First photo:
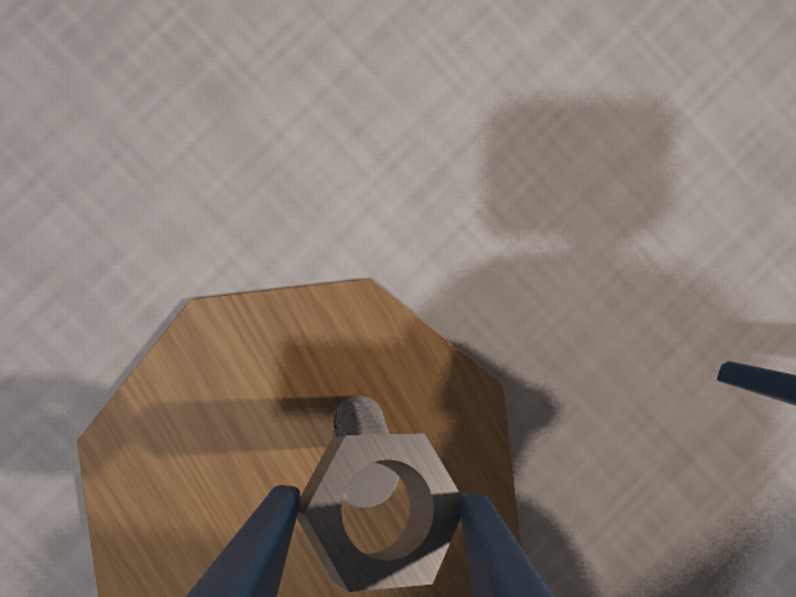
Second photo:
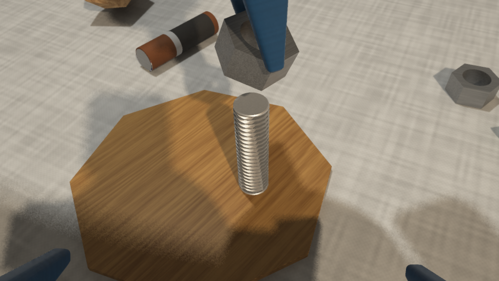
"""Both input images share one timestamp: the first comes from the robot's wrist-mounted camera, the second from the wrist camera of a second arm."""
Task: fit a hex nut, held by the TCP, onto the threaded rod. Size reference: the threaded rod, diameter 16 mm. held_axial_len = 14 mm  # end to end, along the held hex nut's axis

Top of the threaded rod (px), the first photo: (365, 474)
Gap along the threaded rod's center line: 0.0210 m
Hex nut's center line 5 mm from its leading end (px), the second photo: (254, 52)
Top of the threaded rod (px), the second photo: (251, 103)
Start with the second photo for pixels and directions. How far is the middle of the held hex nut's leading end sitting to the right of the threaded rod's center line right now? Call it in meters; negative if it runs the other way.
0.0000
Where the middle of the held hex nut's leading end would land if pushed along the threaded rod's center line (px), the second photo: (251, 103)
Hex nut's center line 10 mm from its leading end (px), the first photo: (382, 508)
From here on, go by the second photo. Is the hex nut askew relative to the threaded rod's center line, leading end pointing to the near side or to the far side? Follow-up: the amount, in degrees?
7° to the far side
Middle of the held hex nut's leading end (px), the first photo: (368, 507)
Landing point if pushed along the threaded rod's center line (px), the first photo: (364, 474)
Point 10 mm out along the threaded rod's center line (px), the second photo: (250, 84)
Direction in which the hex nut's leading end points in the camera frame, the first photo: [-0.30, 0.27, 0.92]
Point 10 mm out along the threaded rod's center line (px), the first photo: (367, 489)
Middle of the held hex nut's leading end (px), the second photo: (249, 62)
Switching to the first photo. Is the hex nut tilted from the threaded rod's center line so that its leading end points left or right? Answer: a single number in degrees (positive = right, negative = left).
-14
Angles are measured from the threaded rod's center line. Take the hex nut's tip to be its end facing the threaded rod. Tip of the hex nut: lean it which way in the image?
Right
